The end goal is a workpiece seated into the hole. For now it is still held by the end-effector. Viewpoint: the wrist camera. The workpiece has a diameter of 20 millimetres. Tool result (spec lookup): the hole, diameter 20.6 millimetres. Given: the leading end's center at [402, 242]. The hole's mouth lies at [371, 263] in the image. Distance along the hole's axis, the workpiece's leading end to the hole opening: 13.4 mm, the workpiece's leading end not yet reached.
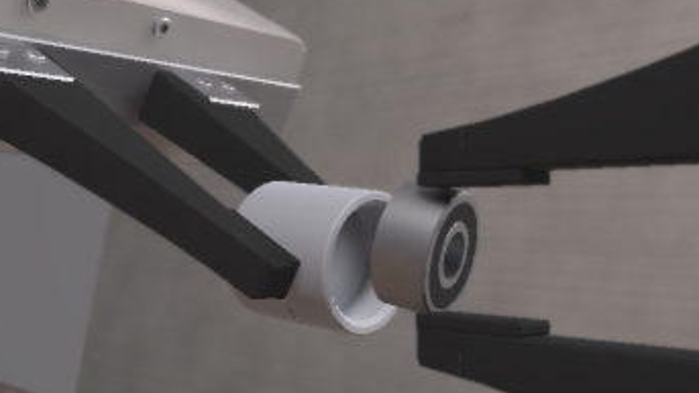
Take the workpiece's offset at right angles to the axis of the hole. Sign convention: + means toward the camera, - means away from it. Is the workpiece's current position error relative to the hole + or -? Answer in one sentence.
The error is +.
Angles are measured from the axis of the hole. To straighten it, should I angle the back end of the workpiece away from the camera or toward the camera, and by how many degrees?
Toward the camera, 10.3 degrees
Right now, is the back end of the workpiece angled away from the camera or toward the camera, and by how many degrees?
Away from the camera, 10.3 degrees
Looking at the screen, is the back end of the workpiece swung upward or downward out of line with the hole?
downward
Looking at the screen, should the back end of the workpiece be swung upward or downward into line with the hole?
upward
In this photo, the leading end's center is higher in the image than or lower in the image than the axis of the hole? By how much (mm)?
higher, 4.3 mm
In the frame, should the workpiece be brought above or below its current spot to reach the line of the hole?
Below
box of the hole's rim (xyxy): [333, 205, 405, 321]
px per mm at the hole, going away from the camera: 3.4
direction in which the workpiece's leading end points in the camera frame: [-0.86, -0.21, 0.47]
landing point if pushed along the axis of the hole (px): [337, 233]
